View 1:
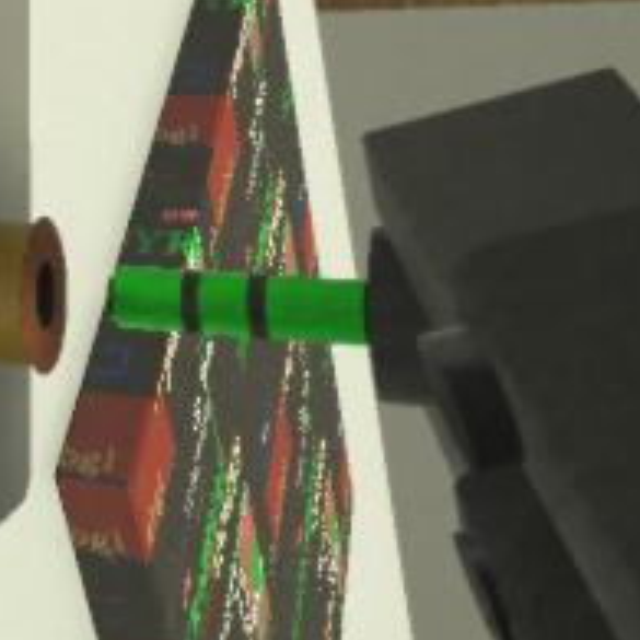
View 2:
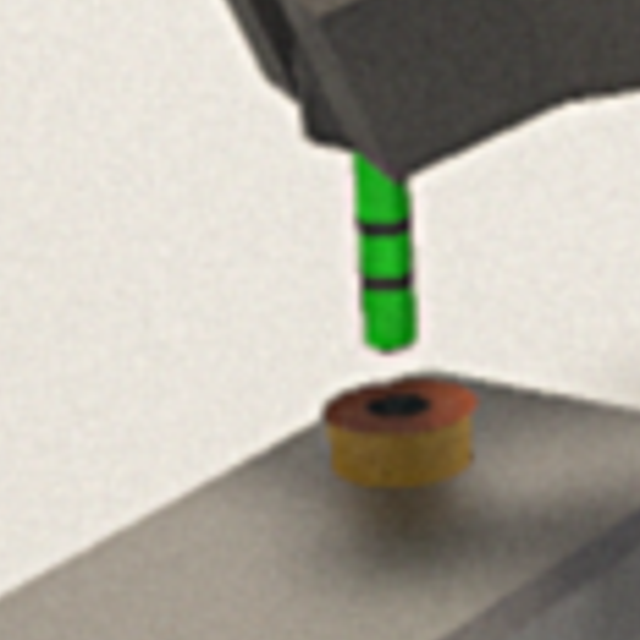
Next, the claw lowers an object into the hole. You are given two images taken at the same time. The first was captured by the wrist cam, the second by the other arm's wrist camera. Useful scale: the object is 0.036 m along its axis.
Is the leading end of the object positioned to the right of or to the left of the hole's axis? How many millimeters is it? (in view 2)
0.2 mm left
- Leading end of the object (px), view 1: [112, 295]
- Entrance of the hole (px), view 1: [44, 295]
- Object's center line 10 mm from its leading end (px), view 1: [296, 308]
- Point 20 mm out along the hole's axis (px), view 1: [421, 320]
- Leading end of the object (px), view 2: [391, 347]
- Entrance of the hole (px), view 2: [398, 406]
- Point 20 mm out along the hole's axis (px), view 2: [380, 95]
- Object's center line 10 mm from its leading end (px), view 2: [382, 192]
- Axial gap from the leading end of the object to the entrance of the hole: 3.9 mm
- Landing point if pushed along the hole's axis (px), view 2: [394, 407]
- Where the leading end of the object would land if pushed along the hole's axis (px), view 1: [45, 291]
